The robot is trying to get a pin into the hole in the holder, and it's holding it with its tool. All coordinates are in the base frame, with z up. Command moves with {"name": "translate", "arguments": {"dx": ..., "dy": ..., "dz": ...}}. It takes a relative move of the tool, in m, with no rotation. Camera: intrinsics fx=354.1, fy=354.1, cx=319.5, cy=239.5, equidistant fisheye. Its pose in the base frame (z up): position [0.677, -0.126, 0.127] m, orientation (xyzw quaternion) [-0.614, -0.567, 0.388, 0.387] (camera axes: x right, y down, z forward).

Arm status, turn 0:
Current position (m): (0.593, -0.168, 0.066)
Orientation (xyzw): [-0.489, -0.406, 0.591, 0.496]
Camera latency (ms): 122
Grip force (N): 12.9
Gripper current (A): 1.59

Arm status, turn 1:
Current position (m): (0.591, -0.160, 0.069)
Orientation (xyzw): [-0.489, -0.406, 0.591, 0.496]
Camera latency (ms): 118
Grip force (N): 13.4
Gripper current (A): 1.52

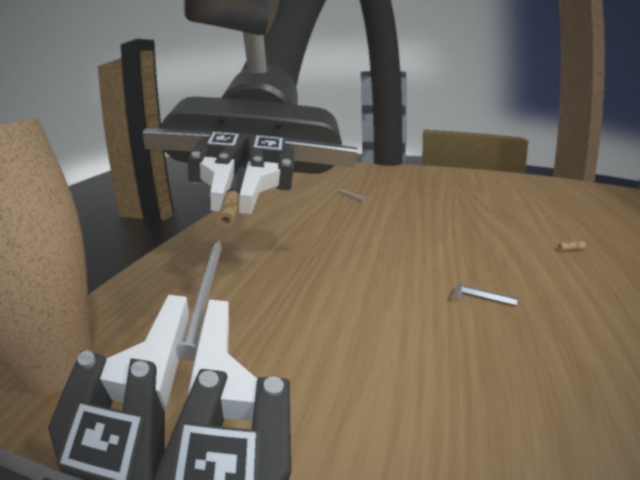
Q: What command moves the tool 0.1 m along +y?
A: {"name": "translate", "arguments": {"dx": 0.000, "dy": 0.100, "dz": 0.000}}
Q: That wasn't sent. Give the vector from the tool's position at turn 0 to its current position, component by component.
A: (-0.002, 0.008, 0.003)
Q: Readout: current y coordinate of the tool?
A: -0.160
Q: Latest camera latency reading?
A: 118 ms
